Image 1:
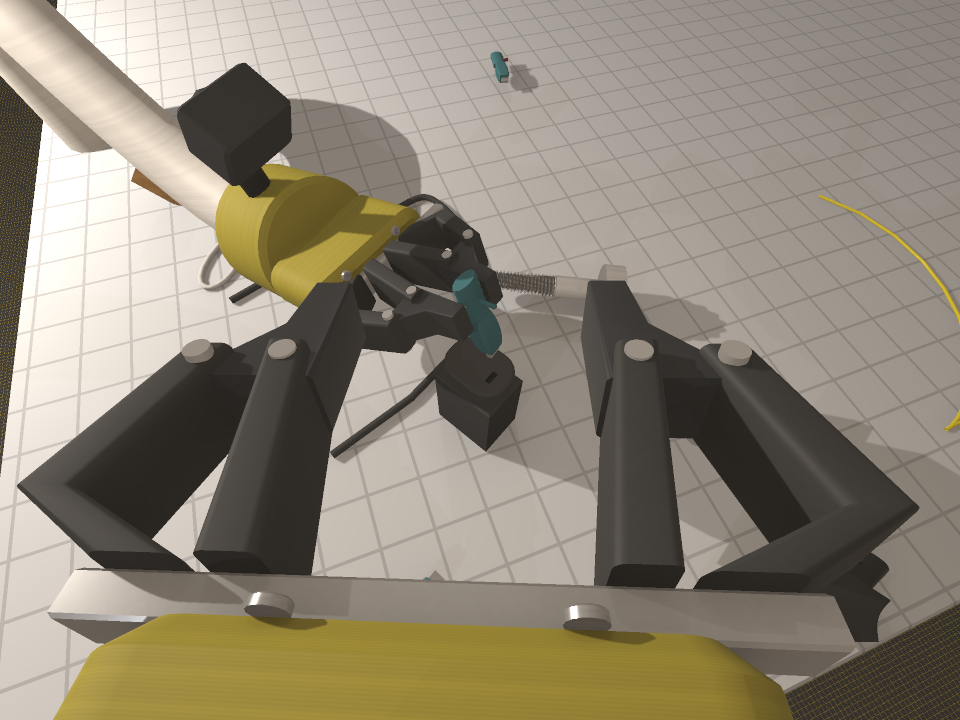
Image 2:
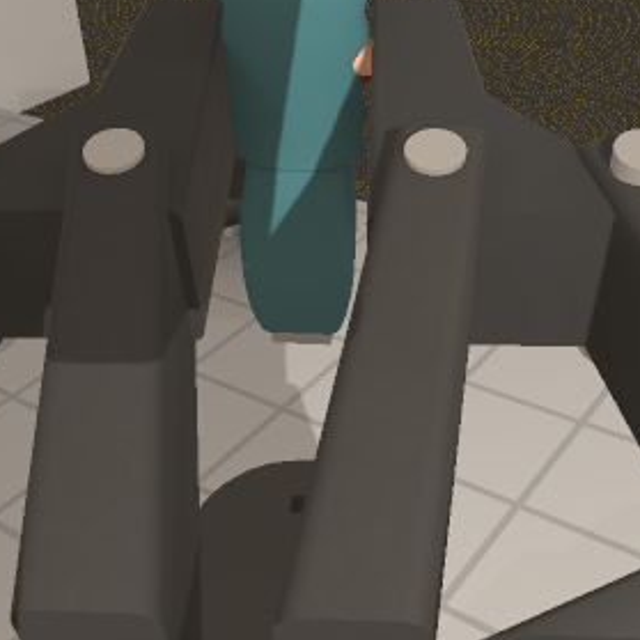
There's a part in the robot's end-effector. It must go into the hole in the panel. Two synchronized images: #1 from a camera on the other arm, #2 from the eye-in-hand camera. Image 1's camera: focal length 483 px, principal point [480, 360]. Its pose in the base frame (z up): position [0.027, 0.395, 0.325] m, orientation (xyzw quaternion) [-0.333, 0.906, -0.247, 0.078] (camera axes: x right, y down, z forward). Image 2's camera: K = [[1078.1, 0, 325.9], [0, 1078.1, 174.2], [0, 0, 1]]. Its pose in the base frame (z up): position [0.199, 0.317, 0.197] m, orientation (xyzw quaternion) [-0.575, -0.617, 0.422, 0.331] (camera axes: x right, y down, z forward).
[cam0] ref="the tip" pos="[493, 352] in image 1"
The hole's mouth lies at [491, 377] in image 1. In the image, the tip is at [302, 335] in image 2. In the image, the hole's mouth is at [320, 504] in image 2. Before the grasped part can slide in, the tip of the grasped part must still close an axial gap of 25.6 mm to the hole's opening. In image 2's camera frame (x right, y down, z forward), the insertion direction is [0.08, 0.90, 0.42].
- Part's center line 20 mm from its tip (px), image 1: [482, 326]
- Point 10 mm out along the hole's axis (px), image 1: [492, 368]
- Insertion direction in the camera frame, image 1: [-0.02, 0.50, 0.87]
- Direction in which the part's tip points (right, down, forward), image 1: [0.26, 0.57, 0.78]
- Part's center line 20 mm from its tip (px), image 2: [299, 212]
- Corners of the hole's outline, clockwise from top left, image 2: [292, 495], [351, 497], [348, 514], [289, 512]
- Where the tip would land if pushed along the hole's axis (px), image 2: [320, 505]
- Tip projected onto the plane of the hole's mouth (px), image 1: [491, 377]
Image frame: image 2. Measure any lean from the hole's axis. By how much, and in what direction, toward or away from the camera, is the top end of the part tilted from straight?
17° toward the camera
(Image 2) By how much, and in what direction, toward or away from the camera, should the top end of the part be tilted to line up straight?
17° away from the camera
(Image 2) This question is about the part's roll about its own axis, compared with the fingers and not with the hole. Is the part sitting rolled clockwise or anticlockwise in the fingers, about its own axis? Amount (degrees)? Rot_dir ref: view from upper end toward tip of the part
0°
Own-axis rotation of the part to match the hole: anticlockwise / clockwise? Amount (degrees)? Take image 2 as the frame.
Clockwise, 3°
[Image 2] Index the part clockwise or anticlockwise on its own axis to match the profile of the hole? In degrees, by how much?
Clockwise, 3°
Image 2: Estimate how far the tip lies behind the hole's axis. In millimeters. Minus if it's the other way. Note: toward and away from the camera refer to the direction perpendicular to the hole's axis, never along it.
-0.1
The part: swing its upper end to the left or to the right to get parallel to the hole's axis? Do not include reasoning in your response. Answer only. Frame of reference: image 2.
Left
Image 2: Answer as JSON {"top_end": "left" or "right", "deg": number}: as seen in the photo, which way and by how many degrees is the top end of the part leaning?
{"top_end": "right", "deg": 3}
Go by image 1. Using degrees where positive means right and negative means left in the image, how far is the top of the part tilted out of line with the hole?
-17°
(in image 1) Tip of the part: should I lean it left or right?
Left.
